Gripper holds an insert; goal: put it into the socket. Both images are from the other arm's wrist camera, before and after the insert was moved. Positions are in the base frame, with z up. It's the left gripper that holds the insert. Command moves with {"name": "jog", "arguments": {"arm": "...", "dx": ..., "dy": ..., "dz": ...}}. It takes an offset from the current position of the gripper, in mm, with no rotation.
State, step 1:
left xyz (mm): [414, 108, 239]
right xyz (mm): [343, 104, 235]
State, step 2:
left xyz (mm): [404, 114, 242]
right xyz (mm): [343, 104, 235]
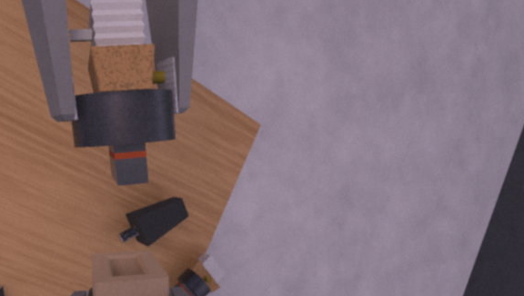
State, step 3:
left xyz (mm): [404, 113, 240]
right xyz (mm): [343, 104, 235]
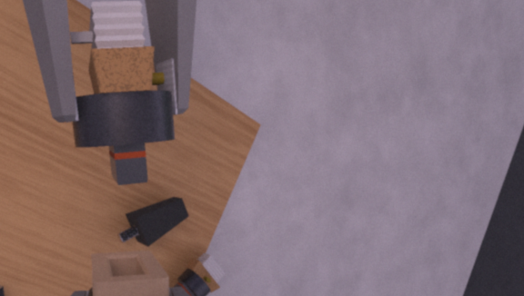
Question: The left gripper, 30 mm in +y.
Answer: {"name": "jog", "arguments": {"arm": "left", "dx": 0, "dy": 30, "dz": 0}}
